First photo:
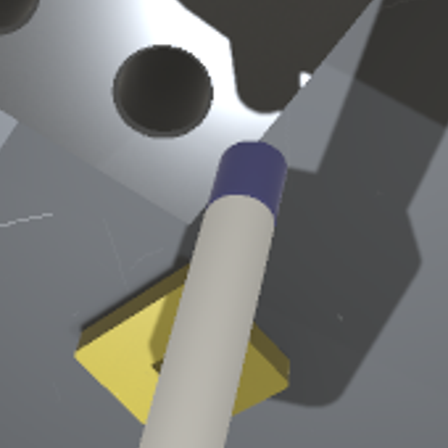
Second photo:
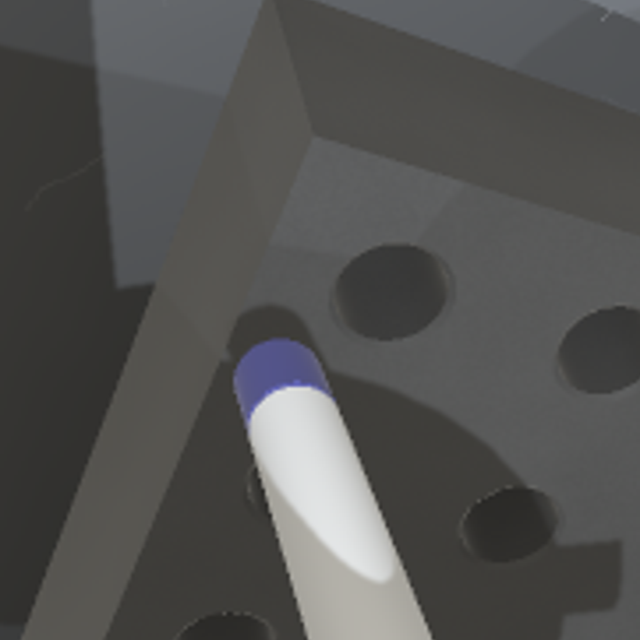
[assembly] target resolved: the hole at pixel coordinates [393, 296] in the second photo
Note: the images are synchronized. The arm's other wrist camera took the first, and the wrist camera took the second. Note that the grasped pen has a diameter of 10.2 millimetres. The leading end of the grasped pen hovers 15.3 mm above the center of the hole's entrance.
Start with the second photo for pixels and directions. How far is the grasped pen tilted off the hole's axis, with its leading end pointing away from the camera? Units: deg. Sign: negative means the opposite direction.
9
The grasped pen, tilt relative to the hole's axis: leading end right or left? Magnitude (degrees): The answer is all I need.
4 degrees left
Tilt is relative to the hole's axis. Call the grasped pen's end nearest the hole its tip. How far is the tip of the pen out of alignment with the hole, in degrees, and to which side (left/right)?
4 degrees, left
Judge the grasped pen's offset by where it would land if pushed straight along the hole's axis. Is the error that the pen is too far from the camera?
No
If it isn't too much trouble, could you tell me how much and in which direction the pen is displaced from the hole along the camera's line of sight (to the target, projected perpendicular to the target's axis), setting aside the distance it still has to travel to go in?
4 mm toward the camera
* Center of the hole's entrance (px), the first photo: [162, 93]
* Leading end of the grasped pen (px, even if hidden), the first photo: [253, 163]
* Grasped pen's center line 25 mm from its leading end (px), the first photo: [224, 277]
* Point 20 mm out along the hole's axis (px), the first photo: [144, 154]
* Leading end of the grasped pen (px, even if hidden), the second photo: [277, 375]
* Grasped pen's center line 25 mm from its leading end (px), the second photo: [313, 478]
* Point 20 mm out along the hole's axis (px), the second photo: [422, 389]
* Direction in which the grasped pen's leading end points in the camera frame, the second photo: [-0.30, -0.48, 0.83]
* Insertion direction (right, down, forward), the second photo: [-0.26, -0.62, 0.74]
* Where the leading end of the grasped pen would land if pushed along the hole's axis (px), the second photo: [262, 303]
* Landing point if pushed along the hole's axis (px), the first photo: [261, 115]
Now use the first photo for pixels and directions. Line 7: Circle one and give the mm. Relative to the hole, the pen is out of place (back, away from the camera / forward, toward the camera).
Back, away from the camera, 1 mm
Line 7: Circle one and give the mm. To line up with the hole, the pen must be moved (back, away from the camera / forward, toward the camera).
Forward, toward the camera, 1 mm
